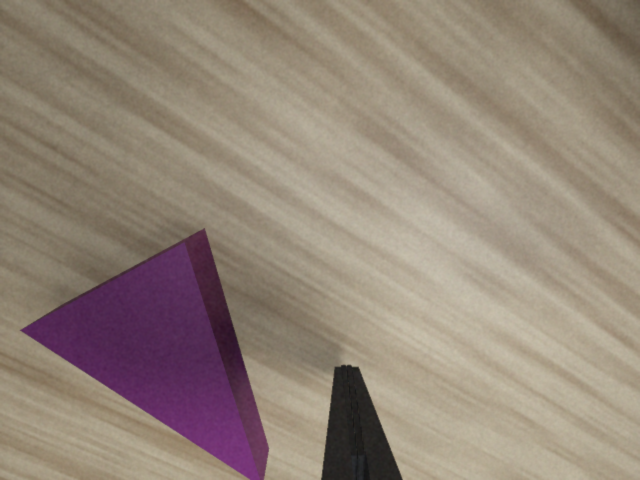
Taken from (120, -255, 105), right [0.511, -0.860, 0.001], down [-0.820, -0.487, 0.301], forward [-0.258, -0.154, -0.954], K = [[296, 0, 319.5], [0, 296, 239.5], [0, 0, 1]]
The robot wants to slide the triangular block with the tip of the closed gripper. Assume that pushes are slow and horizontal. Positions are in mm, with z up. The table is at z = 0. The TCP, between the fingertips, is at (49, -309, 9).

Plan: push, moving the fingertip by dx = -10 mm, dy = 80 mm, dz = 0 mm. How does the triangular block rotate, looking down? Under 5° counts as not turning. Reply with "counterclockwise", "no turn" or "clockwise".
counterclockwise

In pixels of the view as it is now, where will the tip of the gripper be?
(144, 308)

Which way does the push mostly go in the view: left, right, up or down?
left

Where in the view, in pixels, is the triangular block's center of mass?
(173, 350)

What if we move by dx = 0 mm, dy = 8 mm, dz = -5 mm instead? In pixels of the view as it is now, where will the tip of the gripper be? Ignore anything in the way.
(327, 362)

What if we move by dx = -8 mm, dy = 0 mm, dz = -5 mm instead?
(335, 383)

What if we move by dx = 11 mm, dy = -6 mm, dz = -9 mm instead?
(370, 351)

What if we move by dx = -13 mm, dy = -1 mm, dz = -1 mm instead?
(330, 399)

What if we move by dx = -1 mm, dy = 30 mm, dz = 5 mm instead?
(275, 357)
